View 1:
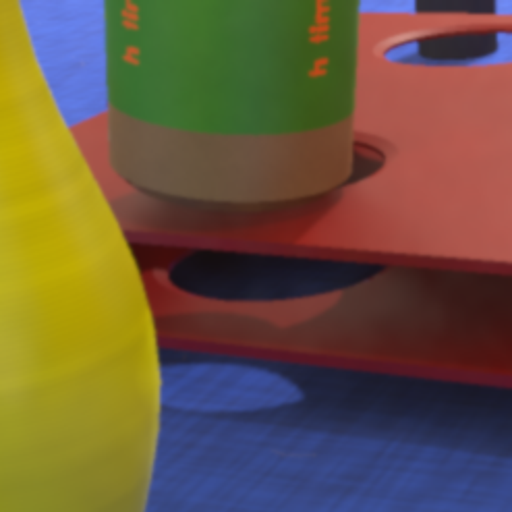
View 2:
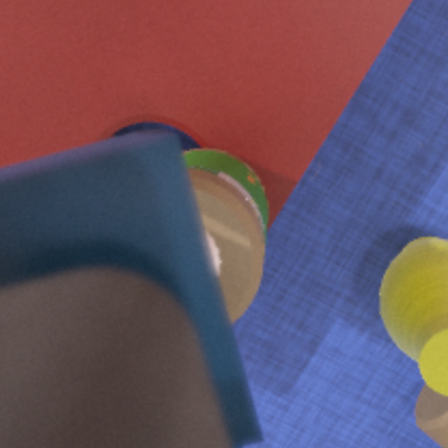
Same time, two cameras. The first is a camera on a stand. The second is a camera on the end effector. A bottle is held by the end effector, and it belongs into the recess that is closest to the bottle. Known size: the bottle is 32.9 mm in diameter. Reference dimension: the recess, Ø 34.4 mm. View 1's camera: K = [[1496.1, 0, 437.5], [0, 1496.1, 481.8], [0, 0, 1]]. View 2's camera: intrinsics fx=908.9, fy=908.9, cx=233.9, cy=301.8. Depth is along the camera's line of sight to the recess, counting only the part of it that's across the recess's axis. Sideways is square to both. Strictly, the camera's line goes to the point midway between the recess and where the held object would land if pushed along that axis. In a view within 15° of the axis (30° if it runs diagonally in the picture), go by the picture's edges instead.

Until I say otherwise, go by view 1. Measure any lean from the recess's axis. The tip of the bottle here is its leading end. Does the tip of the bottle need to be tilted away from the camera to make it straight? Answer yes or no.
no

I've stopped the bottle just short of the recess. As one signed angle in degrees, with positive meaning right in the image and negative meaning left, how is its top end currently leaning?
8°

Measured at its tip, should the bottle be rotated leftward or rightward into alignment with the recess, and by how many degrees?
Rightward, 8°

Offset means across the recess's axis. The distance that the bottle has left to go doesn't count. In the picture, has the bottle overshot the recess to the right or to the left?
It has overshot to the left.

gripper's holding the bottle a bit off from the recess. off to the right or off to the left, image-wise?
to the left

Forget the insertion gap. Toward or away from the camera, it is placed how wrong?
Too much toward the camera

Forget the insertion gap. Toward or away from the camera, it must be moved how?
Away from the camera

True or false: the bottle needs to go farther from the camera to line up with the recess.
True
